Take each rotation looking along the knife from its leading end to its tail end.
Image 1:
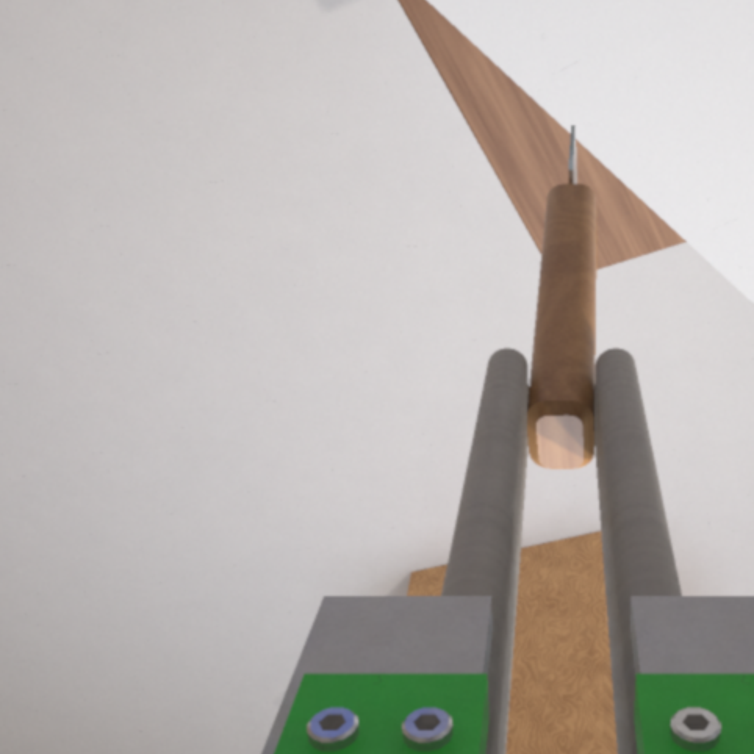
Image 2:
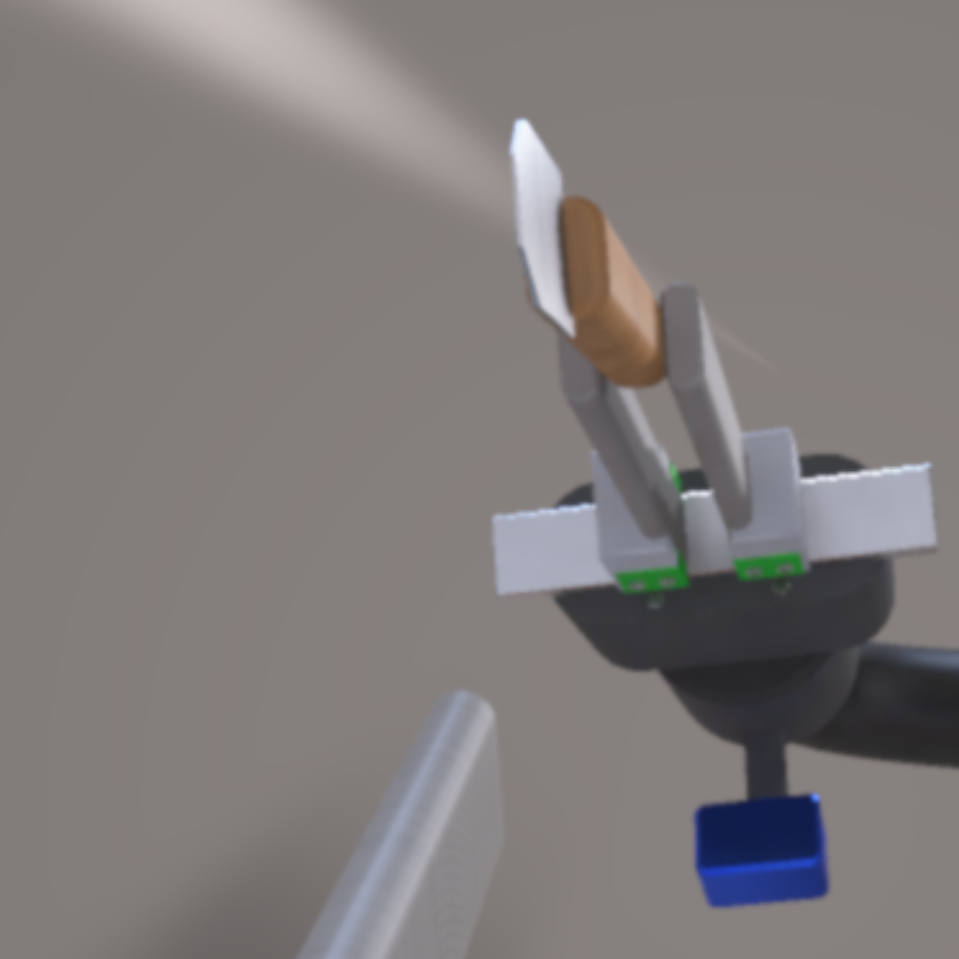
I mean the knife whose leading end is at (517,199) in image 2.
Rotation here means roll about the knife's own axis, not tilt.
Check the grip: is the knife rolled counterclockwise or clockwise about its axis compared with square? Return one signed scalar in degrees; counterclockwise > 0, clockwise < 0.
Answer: -2
